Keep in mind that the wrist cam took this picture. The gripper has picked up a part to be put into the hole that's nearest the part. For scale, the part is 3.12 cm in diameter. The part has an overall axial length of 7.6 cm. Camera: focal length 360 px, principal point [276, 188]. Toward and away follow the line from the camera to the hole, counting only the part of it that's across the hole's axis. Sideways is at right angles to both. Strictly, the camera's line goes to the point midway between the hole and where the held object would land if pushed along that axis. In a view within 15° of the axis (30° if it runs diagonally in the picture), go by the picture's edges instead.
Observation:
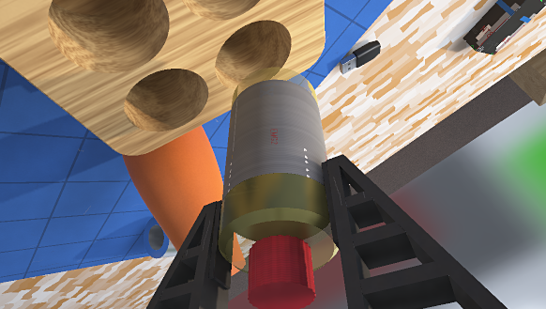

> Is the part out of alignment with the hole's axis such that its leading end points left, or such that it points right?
Right
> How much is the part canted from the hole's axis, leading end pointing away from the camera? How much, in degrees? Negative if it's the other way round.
25
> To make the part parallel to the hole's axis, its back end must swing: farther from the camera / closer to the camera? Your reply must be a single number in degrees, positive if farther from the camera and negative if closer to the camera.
25
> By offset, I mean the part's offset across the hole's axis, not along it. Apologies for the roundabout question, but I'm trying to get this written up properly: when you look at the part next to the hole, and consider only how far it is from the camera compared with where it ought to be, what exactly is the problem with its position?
It's too far from the camera
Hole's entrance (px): [254, 58]
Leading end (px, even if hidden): [274, 103]
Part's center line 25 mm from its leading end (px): [276, 148]
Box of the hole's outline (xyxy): [215, 20, 291, 90]
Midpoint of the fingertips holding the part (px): [274, 189]
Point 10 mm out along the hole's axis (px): [265, 76]
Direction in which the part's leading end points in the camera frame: [-0.03, -0.75, 0.67]
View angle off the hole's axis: 49°
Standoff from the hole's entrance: 20.3 mm
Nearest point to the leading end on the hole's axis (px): [278, 95]
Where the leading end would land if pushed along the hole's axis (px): [251, 65]
